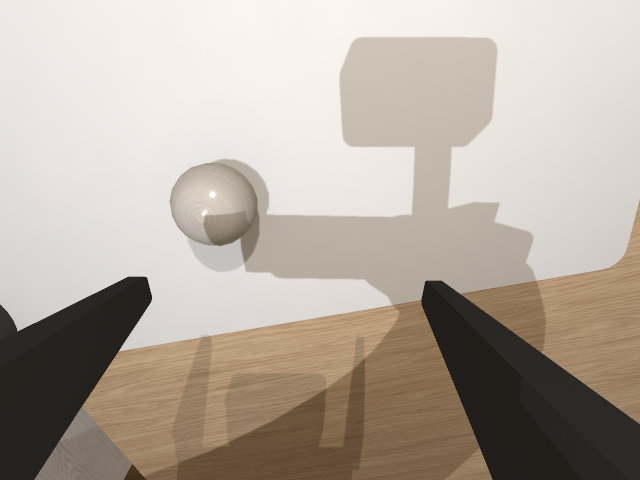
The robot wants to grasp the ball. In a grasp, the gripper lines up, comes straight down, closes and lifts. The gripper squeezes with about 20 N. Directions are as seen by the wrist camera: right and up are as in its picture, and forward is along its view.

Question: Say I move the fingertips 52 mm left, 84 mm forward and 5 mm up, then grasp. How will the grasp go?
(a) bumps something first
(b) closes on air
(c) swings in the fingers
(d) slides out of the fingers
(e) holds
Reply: b

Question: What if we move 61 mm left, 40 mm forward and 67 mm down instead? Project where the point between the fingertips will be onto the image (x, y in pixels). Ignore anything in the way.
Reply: (179, 404)

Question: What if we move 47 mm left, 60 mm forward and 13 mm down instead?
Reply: (220, 294)

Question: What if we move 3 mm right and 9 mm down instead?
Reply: (296, 313)

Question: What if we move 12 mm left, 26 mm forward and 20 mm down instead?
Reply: (269, 321)
